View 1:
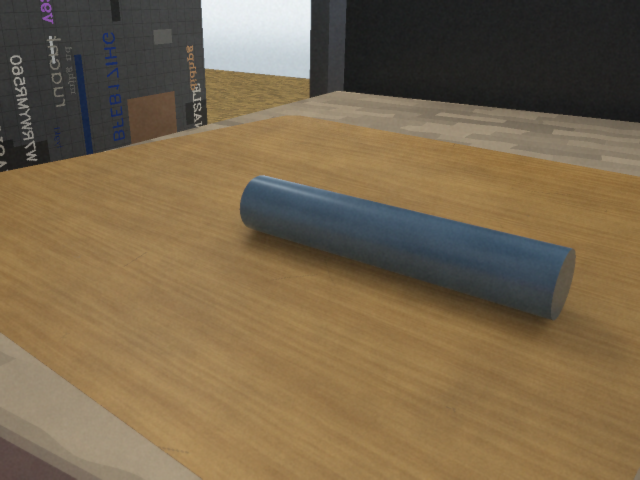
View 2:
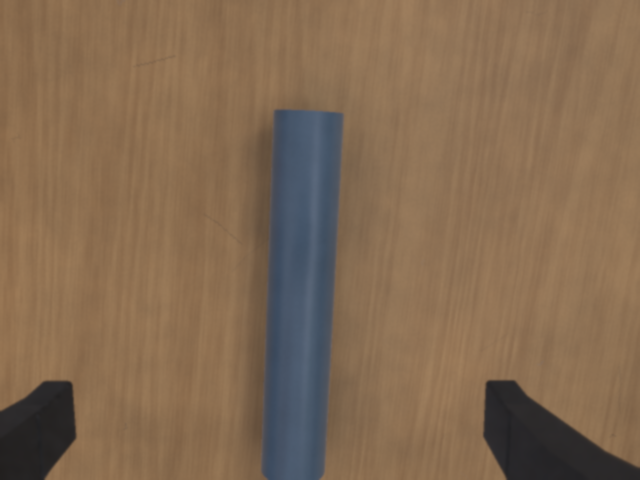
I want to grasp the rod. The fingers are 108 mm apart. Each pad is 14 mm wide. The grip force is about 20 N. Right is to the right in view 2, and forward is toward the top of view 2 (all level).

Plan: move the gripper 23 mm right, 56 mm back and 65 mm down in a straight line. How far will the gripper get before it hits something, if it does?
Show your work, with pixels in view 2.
Path of the gripper's tip: [279, 409] to [351, 471]
Height above the table: 123 mm to 57 mm
Nothing is in the way.
Answer: All the way
